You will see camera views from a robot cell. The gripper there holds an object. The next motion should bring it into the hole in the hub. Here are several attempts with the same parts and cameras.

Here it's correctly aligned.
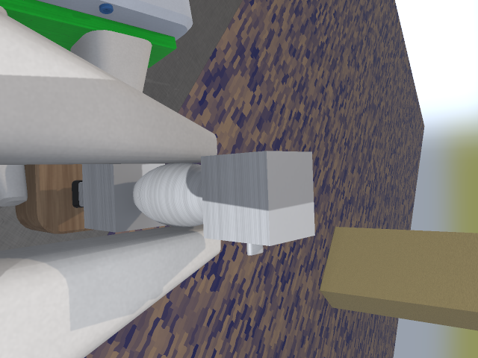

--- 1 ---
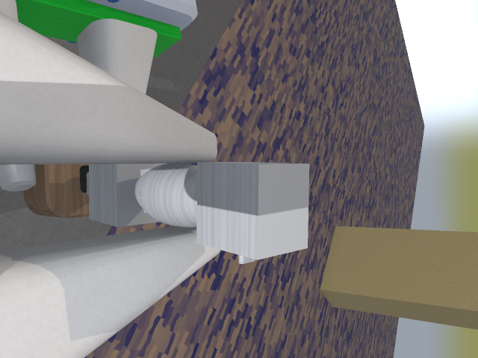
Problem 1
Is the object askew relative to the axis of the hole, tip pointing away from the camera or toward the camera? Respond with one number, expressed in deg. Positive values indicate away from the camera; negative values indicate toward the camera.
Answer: +3
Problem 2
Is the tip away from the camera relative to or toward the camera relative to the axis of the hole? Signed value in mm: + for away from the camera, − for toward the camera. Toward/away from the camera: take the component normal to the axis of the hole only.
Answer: 0
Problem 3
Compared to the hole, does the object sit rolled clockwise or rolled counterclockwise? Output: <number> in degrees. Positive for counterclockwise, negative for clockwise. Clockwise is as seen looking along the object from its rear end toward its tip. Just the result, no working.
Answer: 0
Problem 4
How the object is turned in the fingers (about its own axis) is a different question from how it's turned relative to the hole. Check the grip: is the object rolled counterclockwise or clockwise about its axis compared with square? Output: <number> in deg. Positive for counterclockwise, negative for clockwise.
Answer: 0
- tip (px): (97,183)
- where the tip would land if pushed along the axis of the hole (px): (94,183)

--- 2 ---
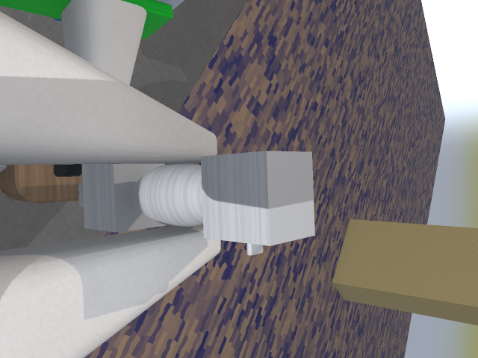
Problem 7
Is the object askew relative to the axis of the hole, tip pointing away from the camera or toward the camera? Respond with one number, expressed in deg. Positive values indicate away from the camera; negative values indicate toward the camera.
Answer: -2
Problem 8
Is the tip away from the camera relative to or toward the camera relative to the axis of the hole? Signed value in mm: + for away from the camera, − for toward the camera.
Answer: +7
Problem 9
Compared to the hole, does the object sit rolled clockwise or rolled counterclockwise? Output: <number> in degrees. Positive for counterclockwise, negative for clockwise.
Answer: 0
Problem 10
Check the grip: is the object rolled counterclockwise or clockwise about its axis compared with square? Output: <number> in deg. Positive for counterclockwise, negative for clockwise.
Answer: 0
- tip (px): (89,193)
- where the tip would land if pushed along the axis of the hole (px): (88,193)

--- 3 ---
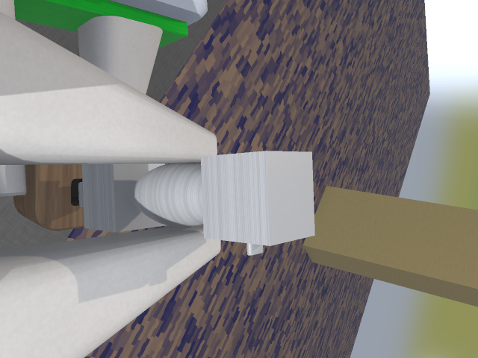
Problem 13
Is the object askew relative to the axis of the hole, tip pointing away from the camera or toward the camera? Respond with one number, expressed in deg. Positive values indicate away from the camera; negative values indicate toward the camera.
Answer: +4
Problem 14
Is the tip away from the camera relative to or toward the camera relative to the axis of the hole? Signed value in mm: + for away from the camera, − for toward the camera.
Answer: 0
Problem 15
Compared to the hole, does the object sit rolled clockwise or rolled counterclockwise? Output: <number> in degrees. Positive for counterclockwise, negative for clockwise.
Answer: -1
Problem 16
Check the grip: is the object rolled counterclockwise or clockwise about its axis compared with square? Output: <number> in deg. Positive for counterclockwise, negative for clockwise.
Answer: 0
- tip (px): (89,193)
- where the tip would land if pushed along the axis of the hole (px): (84,191)

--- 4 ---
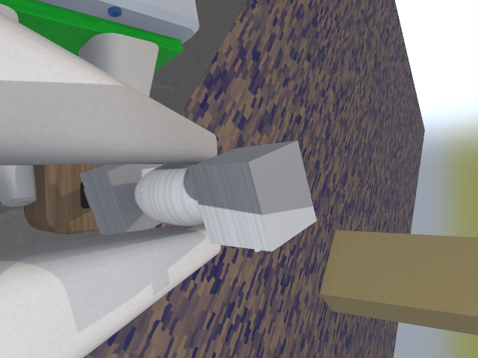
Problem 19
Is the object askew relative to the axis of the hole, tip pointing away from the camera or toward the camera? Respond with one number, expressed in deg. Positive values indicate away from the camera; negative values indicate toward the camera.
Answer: +3
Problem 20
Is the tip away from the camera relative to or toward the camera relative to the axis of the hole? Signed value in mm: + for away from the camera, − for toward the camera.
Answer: 0
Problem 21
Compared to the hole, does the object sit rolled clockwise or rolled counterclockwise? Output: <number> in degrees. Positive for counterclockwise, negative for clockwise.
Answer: +17
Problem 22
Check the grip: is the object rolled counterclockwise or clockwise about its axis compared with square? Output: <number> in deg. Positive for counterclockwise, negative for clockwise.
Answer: +17
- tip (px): (97,195)
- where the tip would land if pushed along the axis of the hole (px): (94,194)

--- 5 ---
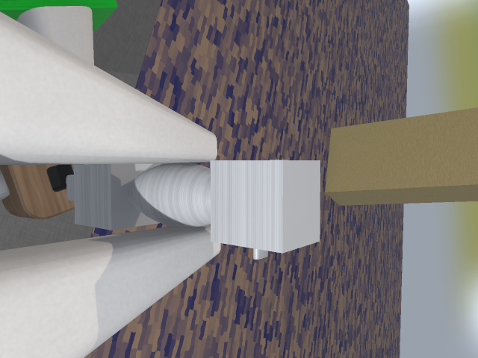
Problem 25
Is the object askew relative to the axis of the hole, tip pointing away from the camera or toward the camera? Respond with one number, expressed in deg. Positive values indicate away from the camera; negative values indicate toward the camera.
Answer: -5
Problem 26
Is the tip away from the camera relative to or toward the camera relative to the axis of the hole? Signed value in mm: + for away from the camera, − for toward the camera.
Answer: -3
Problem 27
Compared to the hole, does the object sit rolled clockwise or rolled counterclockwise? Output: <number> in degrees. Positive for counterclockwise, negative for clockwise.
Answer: -16
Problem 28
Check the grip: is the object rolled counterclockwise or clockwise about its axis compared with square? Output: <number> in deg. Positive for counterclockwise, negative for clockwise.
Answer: 0
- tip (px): (77,187)
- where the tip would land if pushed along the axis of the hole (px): (54,187)

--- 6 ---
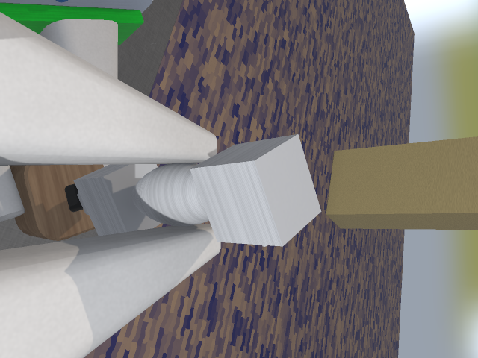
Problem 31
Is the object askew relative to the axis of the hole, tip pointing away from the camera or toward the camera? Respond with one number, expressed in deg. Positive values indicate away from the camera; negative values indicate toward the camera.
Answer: +1
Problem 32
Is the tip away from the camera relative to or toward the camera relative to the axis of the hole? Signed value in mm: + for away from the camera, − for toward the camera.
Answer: +1
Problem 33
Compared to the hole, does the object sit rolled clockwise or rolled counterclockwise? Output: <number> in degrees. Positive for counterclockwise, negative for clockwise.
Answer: +9
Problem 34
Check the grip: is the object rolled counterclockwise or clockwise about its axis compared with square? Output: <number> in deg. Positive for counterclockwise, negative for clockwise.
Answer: +21
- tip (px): (91,199)
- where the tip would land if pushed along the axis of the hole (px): (83,199)

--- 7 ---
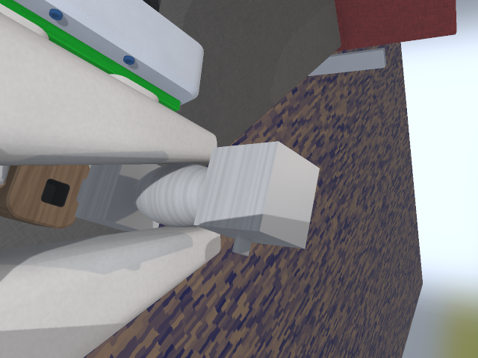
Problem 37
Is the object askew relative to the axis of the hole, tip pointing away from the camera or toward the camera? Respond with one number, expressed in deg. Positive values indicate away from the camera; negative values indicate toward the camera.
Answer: 0
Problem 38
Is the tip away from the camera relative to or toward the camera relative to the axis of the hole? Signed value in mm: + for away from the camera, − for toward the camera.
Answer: 0
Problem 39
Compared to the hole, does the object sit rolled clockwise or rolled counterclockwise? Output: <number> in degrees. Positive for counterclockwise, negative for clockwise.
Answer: 0
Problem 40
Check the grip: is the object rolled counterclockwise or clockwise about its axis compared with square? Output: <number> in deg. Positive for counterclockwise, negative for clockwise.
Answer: -21
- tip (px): (90,193)
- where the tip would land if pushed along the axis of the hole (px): (56,192)
